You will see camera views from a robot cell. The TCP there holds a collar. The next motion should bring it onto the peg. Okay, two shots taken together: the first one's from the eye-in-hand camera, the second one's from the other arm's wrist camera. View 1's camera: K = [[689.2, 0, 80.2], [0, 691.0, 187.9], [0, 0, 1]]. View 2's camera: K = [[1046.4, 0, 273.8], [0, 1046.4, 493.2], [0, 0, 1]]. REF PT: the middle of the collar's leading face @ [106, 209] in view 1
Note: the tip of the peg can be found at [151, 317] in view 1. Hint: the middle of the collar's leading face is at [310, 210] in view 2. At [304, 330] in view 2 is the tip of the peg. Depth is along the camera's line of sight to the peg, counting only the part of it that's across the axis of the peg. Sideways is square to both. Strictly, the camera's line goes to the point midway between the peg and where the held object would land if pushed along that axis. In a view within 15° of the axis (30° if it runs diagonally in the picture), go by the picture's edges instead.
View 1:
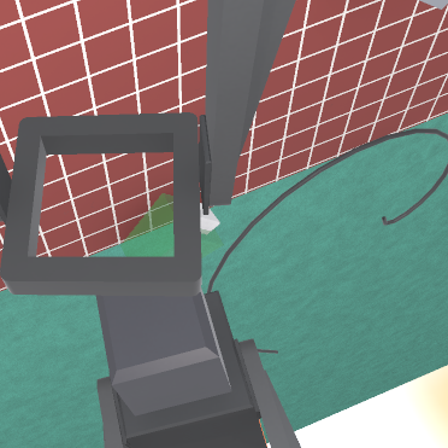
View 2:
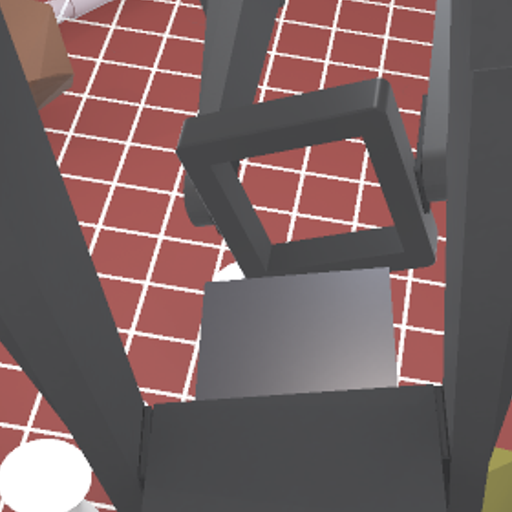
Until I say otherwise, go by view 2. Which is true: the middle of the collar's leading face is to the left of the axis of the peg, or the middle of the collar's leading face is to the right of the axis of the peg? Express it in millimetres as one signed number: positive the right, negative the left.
+1
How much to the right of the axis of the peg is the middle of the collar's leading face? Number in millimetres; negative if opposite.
+1
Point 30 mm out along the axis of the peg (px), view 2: [304, 192]
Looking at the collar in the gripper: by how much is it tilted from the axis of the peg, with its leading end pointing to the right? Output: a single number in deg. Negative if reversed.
-8
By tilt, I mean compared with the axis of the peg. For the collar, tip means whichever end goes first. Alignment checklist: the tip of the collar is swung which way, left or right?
left
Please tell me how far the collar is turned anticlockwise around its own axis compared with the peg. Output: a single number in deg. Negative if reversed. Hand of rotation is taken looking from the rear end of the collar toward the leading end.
-13
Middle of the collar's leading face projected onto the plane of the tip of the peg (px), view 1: [146, 292]
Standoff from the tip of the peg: 34 mm
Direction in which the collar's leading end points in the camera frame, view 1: [0.13, 0.50, 0.85]
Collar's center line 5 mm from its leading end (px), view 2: [314, 187]
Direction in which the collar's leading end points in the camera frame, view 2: [-0.15, 0.86, -0.48]
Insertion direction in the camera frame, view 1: [0.29, 0.56, 0.77]
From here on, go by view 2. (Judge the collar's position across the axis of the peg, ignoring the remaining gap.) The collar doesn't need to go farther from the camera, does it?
No, it doesn't.
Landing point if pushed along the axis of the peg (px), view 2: [311, 362]
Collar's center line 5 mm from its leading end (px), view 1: [103, 196]
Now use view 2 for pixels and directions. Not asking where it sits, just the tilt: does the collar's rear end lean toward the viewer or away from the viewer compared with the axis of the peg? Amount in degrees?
Toward, 8°
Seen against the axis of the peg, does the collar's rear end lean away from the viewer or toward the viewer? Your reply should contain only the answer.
Toward
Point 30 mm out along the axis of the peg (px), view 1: [115, 248]
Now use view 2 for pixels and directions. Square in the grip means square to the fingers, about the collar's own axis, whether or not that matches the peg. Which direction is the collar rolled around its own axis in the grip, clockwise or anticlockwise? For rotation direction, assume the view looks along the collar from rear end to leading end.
Clockwise
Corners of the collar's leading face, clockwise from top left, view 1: [26, 136], [197, 132], [201, 297], [7, 295]
